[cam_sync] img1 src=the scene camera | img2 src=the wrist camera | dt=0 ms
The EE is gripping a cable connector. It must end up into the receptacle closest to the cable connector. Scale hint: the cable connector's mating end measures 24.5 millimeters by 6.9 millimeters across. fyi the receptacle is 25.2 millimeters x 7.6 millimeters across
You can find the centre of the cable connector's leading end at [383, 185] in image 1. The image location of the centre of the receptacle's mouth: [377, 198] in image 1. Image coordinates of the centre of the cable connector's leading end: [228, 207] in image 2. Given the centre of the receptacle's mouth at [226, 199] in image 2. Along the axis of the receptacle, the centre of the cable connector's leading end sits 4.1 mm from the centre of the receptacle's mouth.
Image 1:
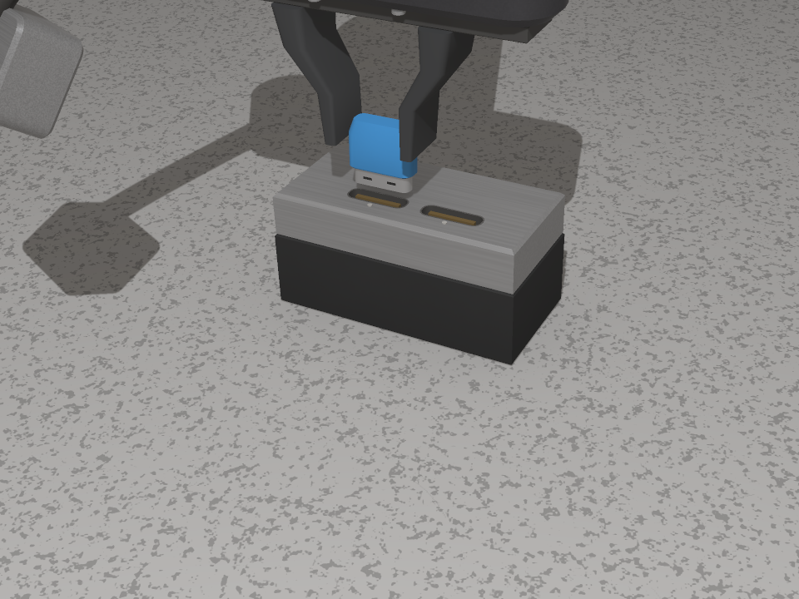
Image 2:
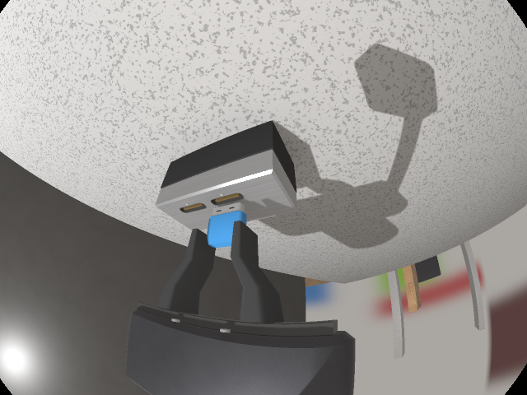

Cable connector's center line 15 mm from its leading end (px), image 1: [382, 150]
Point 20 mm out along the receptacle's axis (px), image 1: [375, 152]
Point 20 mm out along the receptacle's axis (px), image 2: [223, 225]
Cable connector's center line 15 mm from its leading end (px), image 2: [226, 227]
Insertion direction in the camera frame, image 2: [0.04, -0.82, 0.57]
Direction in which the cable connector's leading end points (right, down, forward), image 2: [0.02, -0.84, 0.54]
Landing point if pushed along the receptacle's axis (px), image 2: [229, 202]
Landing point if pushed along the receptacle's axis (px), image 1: [384, 194]
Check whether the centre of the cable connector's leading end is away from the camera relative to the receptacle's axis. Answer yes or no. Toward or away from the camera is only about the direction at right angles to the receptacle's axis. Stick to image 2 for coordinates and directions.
Yes
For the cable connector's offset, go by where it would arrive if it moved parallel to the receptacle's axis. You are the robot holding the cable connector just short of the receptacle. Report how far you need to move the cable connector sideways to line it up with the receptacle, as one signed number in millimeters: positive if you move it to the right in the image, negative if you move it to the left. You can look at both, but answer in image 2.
-2 mm
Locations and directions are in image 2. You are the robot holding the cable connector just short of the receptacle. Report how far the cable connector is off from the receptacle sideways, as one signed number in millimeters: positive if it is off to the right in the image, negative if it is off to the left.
+2 mm
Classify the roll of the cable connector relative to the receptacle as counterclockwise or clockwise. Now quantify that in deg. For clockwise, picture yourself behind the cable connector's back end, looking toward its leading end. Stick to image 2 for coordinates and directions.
Counterclockwise, 0.4 deg
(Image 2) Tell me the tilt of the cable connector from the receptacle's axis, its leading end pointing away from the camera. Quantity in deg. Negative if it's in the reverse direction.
-1.7
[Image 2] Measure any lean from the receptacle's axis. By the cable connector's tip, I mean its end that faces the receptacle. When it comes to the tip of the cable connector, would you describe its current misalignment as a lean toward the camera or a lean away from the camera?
Toward
